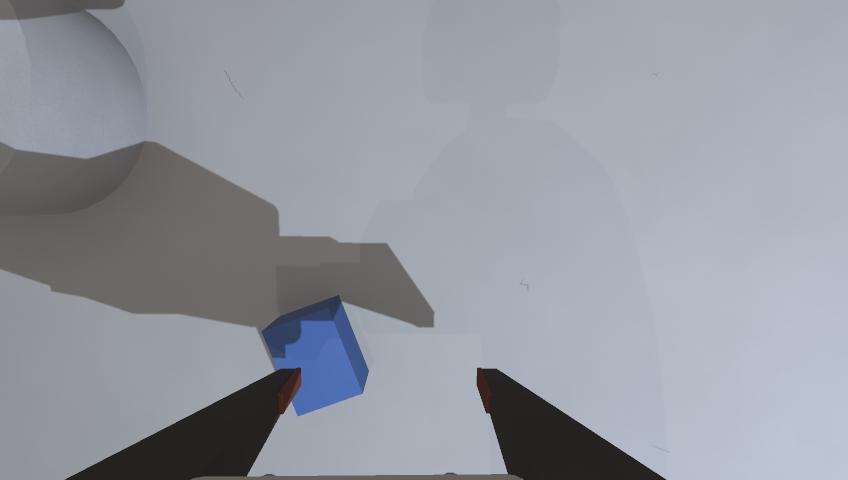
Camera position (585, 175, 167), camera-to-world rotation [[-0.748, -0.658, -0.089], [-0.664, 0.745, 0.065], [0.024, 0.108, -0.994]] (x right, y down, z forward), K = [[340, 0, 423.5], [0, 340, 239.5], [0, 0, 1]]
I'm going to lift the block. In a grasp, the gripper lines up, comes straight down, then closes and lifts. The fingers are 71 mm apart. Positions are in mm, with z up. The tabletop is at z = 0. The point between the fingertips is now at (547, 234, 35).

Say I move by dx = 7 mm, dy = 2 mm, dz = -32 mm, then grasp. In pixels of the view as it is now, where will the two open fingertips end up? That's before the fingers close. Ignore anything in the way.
(309, 337) and (452, 338)

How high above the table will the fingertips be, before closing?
3 mm

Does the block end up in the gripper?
No.

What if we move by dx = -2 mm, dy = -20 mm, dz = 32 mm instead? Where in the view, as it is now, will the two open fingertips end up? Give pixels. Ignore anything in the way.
(314, 385) and (542, 385)

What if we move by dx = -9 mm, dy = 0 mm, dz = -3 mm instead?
(321, 386) and (491, 385)

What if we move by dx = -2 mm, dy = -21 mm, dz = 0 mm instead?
(340, 342) and (516, 342)
